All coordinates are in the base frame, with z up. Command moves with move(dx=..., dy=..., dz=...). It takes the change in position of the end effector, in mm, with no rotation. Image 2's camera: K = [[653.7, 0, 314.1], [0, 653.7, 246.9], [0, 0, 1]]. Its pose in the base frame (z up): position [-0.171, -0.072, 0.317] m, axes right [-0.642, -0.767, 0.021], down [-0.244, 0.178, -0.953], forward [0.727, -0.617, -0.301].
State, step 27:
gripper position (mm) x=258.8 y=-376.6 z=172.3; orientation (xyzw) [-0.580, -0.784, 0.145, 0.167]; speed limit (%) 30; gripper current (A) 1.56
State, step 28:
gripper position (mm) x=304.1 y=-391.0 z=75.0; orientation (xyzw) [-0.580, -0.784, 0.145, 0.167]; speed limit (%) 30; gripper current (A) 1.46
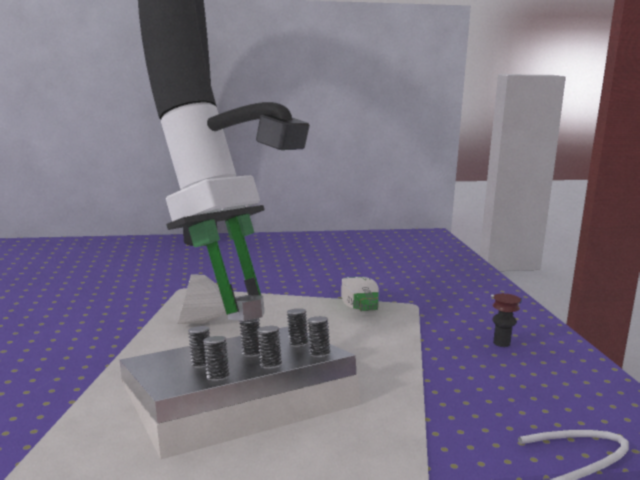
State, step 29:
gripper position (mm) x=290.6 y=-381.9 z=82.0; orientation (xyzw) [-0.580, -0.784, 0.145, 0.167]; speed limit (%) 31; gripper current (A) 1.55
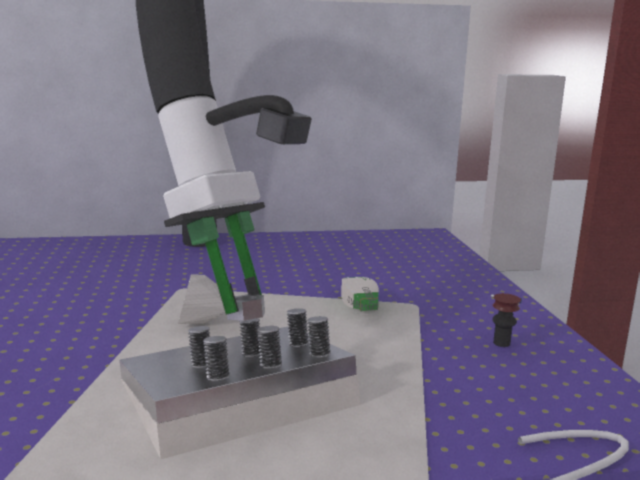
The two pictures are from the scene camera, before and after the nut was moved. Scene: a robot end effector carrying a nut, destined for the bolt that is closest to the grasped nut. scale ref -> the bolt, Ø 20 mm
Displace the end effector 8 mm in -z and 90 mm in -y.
move(dx=0.0, dy=-90.0, dz=-8.0)
